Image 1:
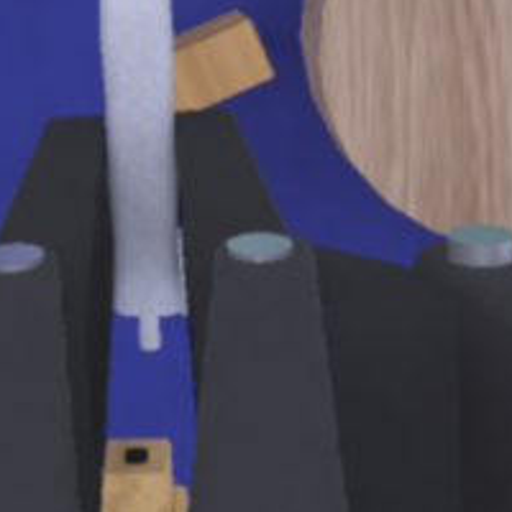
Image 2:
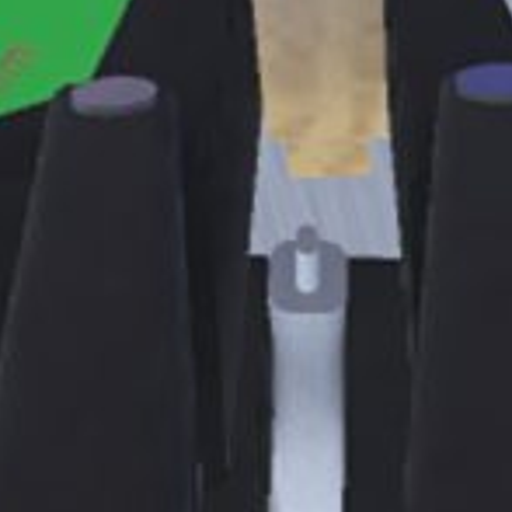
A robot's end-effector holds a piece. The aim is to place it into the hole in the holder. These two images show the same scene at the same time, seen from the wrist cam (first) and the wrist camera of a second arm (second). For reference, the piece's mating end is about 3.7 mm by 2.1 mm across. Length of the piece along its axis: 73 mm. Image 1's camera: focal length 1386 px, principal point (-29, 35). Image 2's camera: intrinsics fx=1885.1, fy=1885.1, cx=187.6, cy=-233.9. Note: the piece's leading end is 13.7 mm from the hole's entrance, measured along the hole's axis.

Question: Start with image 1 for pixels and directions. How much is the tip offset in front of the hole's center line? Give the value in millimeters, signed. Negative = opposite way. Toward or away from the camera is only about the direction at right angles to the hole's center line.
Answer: 0.6

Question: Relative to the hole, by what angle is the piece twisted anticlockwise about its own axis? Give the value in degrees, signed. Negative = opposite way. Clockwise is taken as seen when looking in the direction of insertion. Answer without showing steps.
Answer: 2.5

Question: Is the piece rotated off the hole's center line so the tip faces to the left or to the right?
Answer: Left

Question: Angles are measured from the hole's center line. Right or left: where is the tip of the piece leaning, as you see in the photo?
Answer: left

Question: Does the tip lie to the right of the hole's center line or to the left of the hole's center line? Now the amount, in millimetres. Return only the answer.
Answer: 2.5 mm right

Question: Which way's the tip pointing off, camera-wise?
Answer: Away from the camera.

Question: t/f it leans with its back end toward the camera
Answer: true

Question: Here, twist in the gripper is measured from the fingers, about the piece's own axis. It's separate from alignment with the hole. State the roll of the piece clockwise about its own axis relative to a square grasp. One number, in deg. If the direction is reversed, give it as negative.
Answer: 0.0
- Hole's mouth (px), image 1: (136, 455)
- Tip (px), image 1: (150, 342)
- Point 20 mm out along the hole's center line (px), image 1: (122, 288)
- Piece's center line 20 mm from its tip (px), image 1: (142, 171)
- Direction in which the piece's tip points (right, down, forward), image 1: [0.07, 0.97, 0.24]
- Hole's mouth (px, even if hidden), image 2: (328, 140)
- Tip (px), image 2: (307, 239)
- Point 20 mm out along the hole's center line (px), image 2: (337, 276)
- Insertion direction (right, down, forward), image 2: [-0.09, -0.77, -0.63]
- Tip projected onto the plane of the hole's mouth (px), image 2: (299, 145)
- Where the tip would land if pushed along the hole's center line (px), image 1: (159, 457)

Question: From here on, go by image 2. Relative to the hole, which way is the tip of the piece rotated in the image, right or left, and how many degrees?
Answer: Right, 2.2 degrees

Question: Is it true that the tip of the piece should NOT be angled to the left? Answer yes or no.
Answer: no

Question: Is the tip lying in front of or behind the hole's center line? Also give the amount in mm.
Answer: 0.3 mm in front
